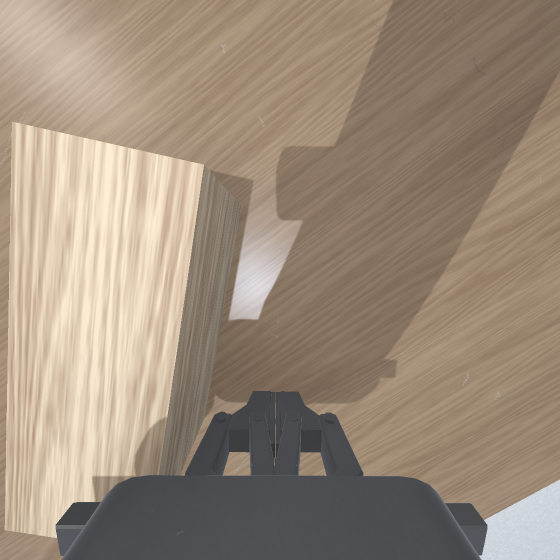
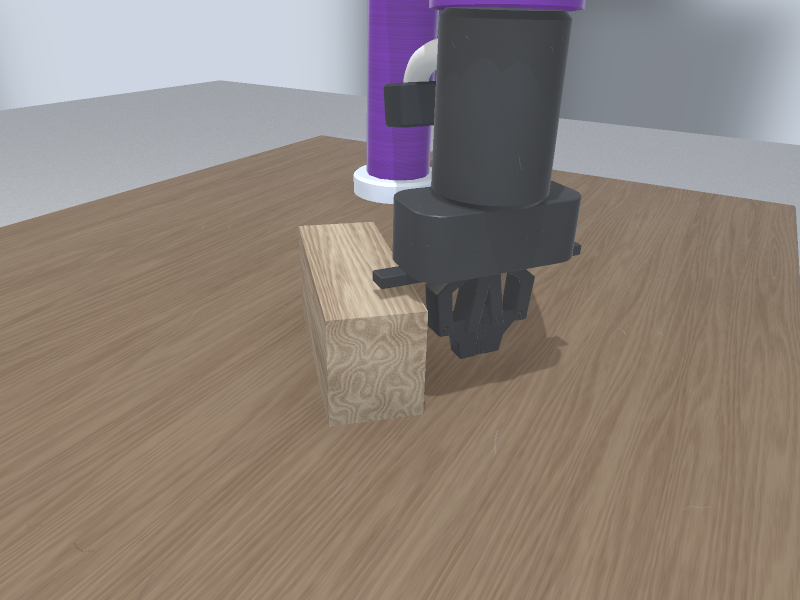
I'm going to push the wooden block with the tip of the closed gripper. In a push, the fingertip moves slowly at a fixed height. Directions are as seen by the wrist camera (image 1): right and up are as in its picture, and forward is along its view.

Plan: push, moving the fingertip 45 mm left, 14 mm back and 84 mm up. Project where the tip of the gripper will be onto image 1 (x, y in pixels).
(175, 229)

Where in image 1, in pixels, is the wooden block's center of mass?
(148, 332)

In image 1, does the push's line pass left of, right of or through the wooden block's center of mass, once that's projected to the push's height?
Right of it

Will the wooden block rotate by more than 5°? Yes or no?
Yes
